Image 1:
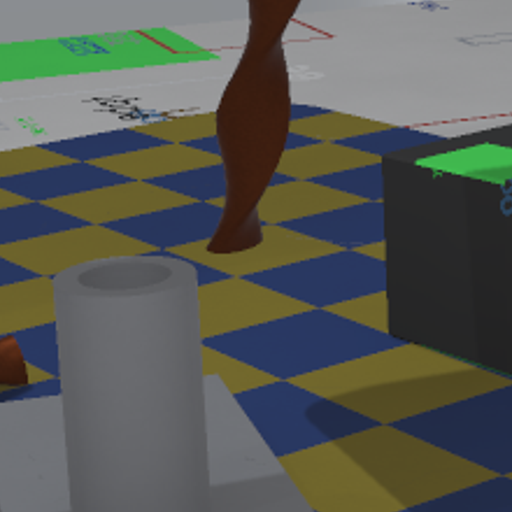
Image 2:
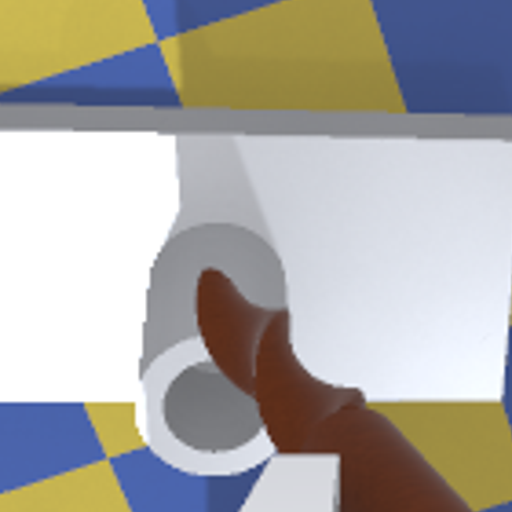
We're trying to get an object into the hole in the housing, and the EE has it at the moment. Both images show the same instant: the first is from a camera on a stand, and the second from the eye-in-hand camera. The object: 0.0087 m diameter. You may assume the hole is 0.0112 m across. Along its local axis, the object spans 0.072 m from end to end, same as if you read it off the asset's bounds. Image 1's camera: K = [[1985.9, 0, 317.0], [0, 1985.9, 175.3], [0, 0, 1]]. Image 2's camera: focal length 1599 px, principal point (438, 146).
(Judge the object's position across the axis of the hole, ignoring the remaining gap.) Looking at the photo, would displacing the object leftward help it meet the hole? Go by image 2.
Yes
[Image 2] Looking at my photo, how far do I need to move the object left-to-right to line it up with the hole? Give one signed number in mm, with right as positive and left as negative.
-0.8 mm
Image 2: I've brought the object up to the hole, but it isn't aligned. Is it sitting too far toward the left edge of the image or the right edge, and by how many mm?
The right edge, 0.8 mm
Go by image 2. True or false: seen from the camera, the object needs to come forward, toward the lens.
False
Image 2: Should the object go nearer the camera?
No
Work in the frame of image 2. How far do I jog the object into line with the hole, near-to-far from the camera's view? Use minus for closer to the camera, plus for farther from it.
+13.4 mm
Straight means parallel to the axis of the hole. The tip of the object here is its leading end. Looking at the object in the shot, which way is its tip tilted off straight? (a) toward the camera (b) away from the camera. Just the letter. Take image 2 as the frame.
b
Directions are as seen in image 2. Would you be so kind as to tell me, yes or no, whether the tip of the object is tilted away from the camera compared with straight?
Yes
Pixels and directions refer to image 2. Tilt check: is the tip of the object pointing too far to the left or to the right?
left
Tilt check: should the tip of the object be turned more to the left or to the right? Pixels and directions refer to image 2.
right
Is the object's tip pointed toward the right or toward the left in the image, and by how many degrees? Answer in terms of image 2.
Toward the left, 14°
